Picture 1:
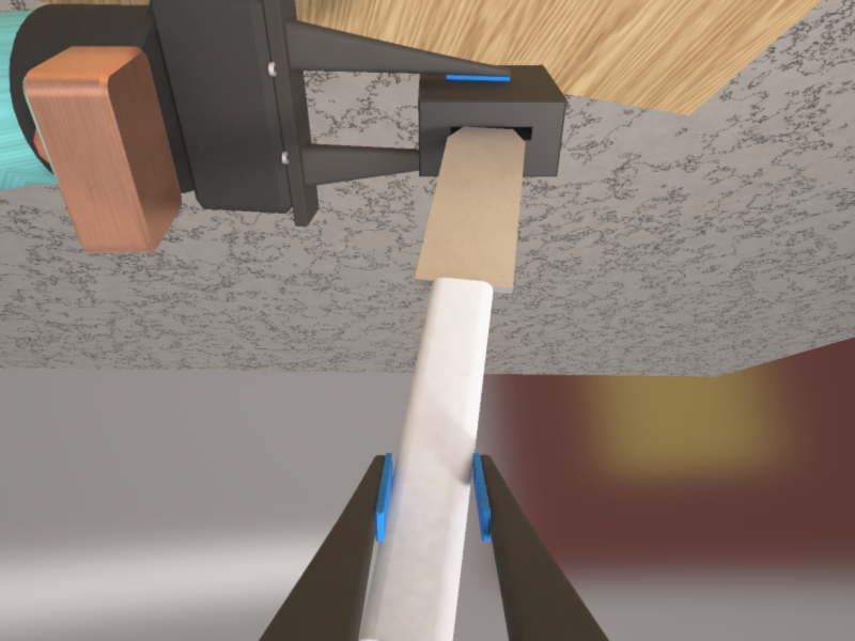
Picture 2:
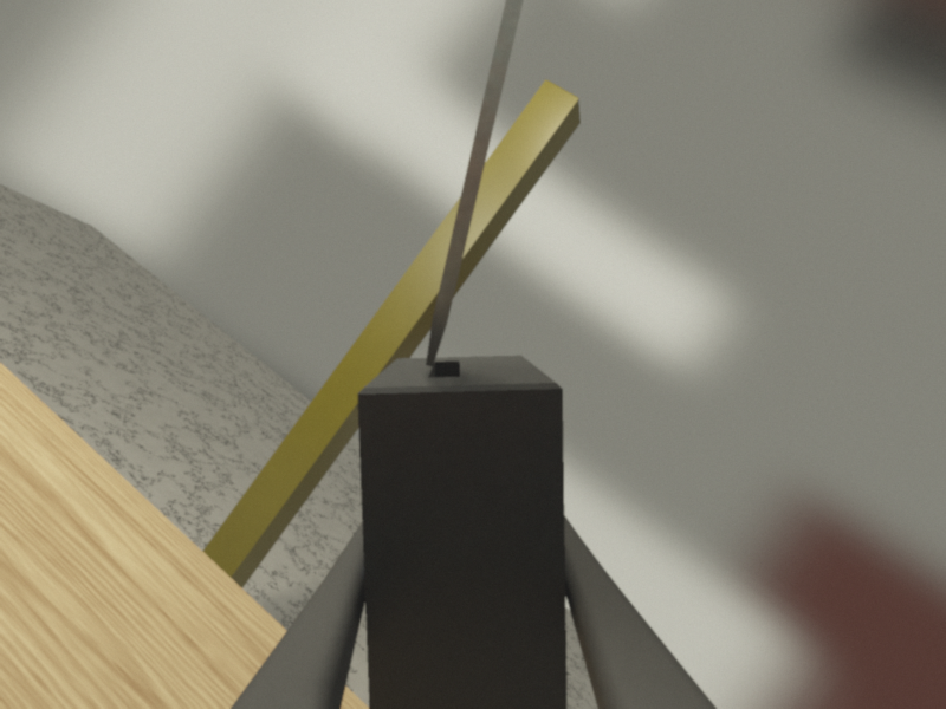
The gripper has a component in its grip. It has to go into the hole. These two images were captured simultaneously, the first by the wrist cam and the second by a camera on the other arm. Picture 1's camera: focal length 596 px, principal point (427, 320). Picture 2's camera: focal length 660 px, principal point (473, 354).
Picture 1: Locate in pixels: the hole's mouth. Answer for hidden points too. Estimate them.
(491, 133)
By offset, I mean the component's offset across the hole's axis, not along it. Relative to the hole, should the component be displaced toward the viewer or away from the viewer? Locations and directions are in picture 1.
Away from the viewer
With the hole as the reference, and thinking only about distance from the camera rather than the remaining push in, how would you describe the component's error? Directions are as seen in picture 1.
Closer to the camera than the target
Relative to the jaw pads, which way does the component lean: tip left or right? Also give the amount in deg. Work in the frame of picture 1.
right, 8.8°
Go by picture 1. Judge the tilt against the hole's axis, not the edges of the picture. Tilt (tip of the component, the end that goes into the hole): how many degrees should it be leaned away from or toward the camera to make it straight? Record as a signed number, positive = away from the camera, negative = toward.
11.7°
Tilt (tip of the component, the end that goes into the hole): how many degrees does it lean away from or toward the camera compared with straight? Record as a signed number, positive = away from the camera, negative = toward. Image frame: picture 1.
-11.7°
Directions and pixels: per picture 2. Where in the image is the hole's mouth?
(445, 368)
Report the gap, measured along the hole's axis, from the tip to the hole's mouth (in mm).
2.6 mm
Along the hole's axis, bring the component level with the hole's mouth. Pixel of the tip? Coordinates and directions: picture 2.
(432, 369)
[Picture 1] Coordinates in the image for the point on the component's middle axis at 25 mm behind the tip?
(481, 173)
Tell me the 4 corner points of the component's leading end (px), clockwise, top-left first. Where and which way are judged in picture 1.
(463, 126), (512, 129), (512, 132), (463, 129)
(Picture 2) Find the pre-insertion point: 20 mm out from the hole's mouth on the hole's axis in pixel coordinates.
(442, 249)
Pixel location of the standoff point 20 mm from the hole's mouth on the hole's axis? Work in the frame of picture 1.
(496, 153)
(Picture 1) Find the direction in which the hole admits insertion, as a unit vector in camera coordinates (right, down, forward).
[0.00, -0.58, 0.82]
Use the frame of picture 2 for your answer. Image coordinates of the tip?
(431, 354)
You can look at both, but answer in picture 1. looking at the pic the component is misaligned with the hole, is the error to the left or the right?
to the left
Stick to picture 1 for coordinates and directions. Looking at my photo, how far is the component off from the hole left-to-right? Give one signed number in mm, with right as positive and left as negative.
-0.6 mm
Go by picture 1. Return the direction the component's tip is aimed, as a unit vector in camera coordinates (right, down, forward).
[0.15, -0.76, 0.63]
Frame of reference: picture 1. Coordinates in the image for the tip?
(488, 129)
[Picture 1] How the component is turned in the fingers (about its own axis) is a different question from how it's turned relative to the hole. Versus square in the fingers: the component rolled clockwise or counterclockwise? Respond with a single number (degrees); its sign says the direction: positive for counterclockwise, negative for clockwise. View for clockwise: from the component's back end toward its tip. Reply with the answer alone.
1.1
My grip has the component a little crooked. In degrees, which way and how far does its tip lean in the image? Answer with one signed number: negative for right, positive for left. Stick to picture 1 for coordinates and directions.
-12.7°
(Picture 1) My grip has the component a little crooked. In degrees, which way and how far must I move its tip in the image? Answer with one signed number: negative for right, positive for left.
12.7°
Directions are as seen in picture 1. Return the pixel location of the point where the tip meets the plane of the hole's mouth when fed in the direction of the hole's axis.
(487, 127)
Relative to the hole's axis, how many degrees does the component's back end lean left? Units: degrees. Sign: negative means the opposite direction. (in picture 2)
-14.5
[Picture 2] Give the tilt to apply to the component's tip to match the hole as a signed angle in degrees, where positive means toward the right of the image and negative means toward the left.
+14.5°
